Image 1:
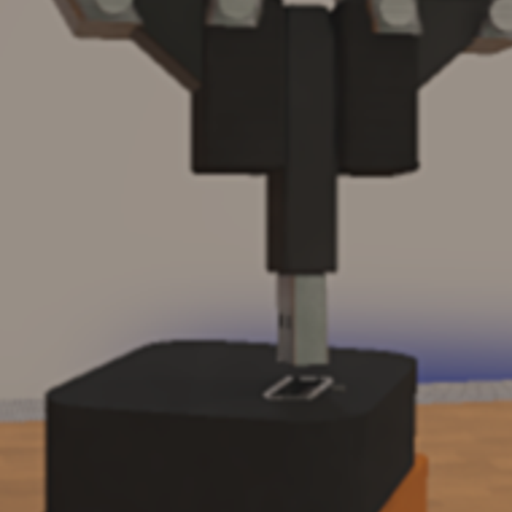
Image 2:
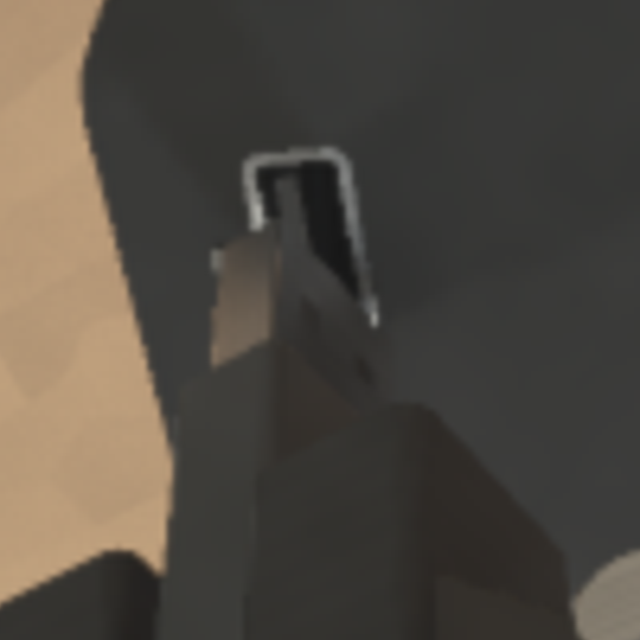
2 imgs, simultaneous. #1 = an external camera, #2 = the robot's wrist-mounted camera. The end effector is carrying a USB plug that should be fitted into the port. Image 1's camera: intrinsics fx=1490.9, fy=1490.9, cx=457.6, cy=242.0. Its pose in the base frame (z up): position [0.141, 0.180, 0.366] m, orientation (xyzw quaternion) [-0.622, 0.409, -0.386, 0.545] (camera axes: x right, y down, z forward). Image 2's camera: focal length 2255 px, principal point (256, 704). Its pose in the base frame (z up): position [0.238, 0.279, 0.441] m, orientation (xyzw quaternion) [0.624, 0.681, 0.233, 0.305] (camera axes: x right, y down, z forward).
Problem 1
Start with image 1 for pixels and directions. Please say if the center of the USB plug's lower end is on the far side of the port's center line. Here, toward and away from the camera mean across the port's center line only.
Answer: Yes
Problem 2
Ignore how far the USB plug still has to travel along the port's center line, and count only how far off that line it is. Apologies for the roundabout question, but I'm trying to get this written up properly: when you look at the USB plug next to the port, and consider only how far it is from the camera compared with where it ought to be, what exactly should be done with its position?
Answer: Move it closer to the camera
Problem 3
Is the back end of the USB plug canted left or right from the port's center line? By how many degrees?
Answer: 1° left
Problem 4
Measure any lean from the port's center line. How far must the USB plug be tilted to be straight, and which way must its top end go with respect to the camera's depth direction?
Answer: 7 degrees, top end toward the camera
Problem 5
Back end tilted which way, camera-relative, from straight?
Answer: Away from the camera.
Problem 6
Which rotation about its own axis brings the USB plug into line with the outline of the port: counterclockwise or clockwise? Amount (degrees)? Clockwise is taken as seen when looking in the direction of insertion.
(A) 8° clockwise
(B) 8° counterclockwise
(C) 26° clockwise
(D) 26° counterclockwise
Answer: C
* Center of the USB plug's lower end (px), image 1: (301, 363)
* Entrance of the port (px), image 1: (299, 387)
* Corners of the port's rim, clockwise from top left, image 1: (267, 396), (293, 377), (328, 380), (305, 398)
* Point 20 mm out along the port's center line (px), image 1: (302, 239)
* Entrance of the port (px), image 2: (311, 252)
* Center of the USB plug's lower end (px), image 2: (309, 296)
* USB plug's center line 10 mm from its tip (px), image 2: (304, 410)
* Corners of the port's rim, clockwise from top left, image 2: (252, 165), (336, 157), (367, 333), (289, 340)
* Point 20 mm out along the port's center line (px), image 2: (272, 456)
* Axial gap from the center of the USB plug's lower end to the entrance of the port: 3 mm
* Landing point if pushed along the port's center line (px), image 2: (315, 267)
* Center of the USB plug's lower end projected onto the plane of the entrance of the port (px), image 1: (300, 386)
